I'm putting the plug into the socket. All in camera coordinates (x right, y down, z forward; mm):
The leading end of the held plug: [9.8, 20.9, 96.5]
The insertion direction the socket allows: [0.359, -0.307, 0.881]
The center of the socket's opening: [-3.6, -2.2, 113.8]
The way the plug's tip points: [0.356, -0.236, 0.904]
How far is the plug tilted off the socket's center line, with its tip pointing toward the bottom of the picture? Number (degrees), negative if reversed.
4
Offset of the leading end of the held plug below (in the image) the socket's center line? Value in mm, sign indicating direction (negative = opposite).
16.1
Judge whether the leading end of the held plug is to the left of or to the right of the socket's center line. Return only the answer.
Right
